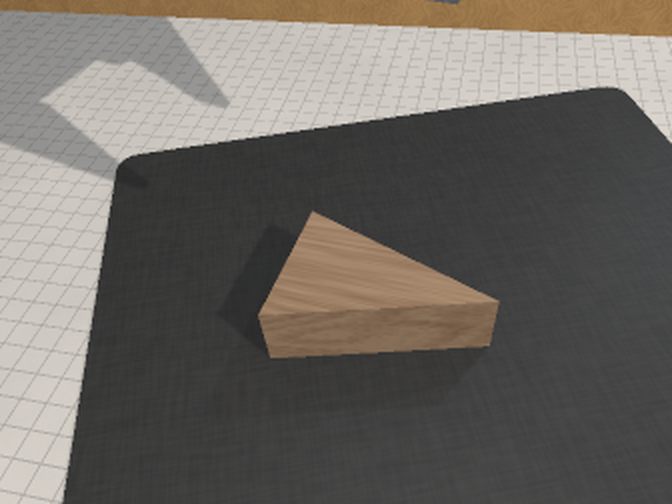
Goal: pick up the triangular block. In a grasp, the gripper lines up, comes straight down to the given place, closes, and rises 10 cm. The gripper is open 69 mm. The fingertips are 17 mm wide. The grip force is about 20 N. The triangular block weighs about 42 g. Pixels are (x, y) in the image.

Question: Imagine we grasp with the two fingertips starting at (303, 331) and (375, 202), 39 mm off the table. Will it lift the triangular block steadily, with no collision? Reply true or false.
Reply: false
